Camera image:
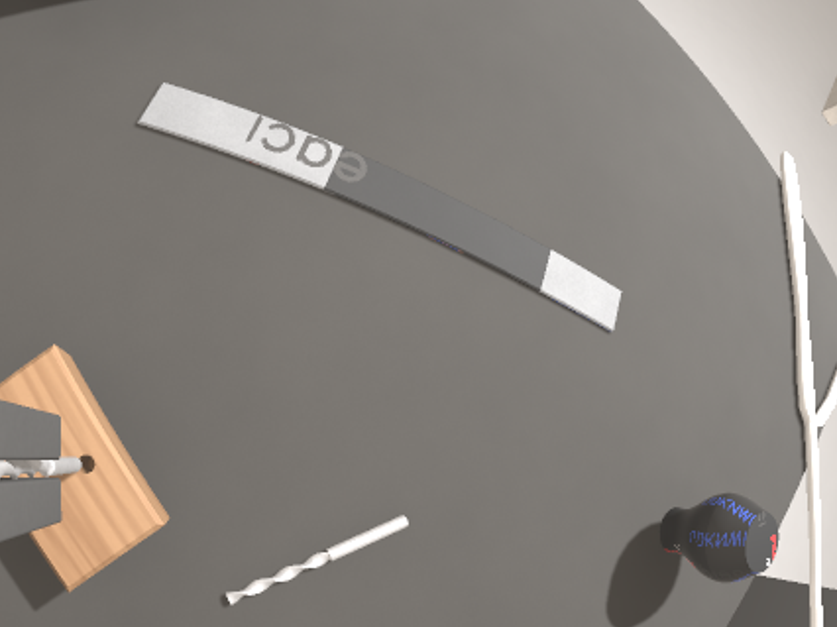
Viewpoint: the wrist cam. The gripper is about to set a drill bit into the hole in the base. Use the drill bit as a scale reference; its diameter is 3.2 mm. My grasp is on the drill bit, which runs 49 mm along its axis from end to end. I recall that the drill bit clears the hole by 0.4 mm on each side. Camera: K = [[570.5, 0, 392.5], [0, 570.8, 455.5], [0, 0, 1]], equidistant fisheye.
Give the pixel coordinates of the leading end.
[74, 464]
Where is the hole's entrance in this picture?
[86, 464]
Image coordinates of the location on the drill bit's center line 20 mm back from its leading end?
[49, 466]
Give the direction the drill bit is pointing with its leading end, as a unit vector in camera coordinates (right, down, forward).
[-0.31, 0.00, 0.95]
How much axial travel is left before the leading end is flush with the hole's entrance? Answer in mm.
Unclear from nearly end-on: roughly 0 to 7 mm. A look from the side would settle it.
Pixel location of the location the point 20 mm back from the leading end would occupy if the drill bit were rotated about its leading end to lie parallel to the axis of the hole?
[49, 466]
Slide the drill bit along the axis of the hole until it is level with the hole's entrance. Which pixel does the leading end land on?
[74, 464]
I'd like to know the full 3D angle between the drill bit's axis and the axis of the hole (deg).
0.1°
